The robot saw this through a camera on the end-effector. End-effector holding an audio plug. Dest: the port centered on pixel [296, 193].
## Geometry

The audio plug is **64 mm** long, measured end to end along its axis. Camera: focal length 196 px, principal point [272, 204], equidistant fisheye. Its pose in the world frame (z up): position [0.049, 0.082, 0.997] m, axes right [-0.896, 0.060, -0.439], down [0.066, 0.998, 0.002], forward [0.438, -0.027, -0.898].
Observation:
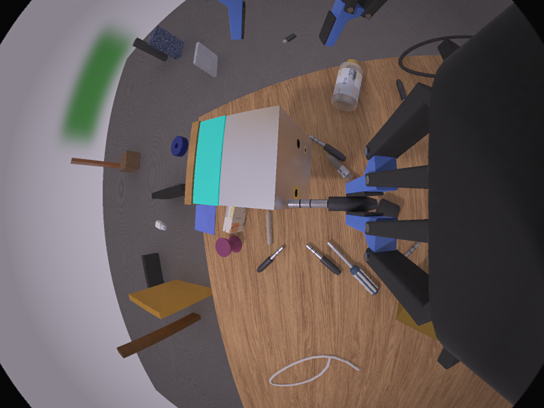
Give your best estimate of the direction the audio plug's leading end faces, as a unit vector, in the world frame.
[0.99, -0.07, 0.10]
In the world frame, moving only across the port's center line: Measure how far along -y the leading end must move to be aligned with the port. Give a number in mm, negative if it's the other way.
8.7
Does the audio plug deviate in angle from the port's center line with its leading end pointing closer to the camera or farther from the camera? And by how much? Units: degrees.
closer, 6°
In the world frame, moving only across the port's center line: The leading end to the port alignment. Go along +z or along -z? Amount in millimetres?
Unclear from this view: probably between 26.0 mm -z and 14.0 mm -z. A closer look or another angle would help.
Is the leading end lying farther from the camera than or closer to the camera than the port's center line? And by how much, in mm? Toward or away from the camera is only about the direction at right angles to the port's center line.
Unclear from this view: probably between 27.0 mm closer and 16.0 mm closer. I'd look again from closer, or from another side.
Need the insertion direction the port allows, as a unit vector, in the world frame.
[0.99, -0.13, 0.00]
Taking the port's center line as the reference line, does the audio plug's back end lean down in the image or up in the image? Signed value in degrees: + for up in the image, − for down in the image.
3
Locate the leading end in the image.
[288, 203]
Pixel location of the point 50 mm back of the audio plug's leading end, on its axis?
[356, 204]
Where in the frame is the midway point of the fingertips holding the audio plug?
[354, 204]
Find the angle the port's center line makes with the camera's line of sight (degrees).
71°
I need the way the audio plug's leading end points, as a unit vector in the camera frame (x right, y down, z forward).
[-0.94, -0.01, 0.35]
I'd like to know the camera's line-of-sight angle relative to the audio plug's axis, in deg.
74°
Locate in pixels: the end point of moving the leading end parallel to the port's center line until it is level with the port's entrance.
[286, 203]
